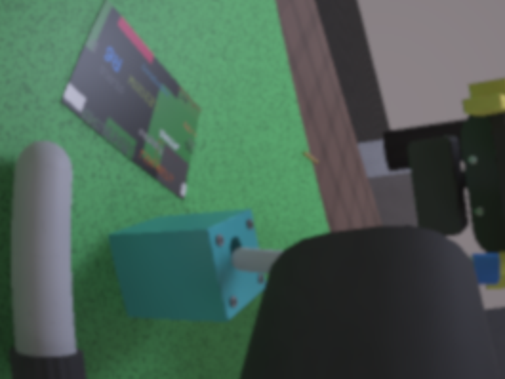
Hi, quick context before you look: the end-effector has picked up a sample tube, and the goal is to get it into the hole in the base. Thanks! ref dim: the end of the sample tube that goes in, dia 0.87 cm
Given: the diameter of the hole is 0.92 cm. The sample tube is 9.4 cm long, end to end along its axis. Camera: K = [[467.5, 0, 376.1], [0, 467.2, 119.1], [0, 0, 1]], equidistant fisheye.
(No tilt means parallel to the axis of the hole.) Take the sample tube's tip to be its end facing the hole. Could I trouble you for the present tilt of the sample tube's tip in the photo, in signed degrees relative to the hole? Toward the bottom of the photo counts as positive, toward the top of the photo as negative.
-8°

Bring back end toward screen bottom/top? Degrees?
Toward screen top, 8°

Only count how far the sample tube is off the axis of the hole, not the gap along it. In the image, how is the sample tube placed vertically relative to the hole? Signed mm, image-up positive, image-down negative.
-3.5 mm

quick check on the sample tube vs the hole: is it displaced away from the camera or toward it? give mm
toward the camera, 4.2 mm

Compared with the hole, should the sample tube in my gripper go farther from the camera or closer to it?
It should go farther from the camera.

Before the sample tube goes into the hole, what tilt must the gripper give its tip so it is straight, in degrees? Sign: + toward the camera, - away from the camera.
-6°

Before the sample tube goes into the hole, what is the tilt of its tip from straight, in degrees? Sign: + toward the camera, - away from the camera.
+6°

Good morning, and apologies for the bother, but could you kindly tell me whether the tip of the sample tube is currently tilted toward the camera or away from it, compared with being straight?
Toward
